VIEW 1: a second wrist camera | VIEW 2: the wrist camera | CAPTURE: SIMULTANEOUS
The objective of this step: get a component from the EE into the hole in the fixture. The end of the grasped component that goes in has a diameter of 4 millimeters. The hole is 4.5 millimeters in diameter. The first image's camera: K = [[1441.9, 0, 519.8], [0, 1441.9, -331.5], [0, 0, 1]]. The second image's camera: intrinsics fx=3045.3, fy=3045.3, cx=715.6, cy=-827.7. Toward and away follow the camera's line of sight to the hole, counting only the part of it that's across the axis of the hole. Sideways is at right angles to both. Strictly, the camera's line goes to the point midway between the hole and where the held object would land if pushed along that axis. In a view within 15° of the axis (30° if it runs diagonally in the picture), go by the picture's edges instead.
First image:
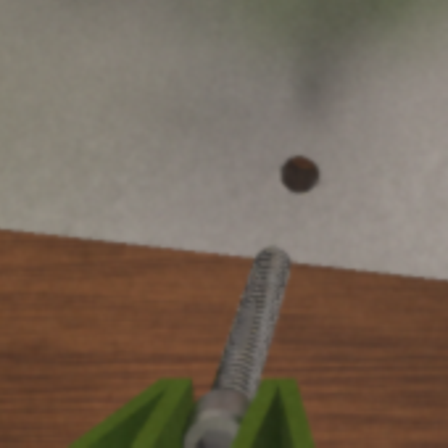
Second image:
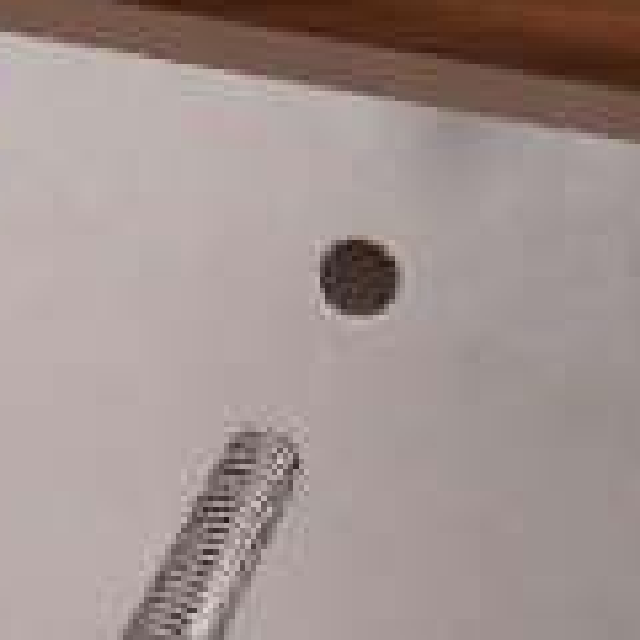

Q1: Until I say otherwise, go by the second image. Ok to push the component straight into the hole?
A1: Yes. It's lined up and straight, so slide it straight in.
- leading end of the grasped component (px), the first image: [272, 263]
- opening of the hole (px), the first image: [299, 176]
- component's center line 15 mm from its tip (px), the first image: [247, 347]
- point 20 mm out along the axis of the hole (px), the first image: [272, 265]
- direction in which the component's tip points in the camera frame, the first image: [-0.01, -0.11, 0.99]
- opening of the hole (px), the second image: [357, 281]
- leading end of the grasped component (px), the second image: [265, 458]
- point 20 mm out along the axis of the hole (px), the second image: [262, 464]
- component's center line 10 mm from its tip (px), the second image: [207, 568]
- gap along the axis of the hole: 19.6 mm
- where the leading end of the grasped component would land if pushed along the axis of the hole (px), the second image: [357, 280]
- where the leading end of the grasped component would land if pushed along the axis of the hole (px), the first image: [299, 176]
